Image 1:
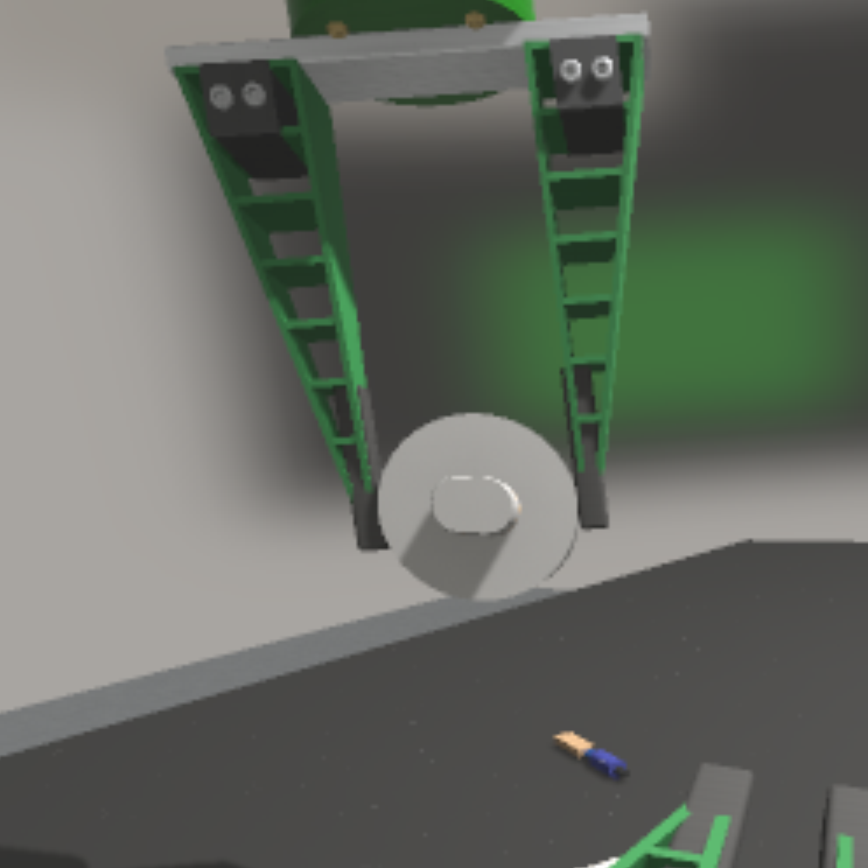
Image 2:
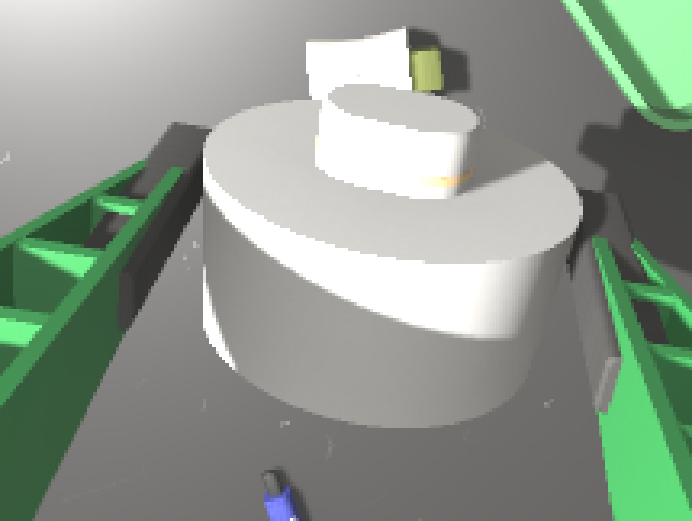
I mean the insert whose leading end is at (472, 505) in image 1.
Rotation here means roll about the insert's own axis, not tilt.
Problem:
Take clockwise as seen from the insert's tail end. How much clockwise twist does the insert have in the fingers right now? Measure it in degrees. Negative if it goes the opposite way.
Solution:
-8.3
